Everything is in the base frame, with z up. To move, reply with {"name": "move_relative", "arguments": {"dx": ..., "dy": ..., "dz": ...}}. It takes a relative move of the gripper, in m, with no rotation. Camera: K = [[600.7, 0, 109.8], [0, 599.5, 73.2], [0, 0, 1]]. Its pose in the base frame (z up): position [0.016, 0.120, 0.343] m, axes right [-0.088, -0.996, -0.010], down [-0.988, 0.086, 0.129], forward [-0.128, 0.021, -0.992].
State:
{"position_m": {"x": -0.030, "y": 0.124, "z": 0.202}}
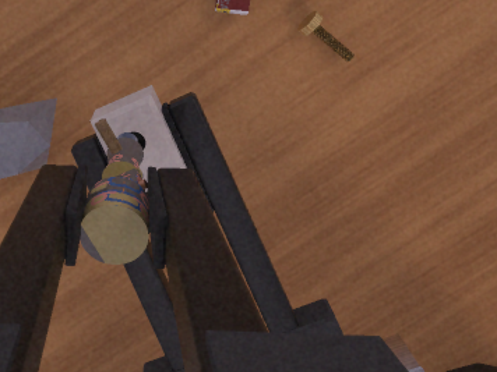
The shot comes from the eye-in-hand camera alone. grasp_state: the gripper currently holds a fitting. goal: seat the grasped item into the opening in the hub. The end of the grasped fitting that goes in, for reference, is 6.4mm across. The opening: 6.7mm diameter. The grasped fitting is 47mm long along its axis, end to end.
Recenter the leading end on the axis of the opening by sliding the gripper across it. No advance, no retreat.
{"name": "move_relative", "arguments": {"dx": -0.002, "dy": -0.001, "dz": 0.000}}
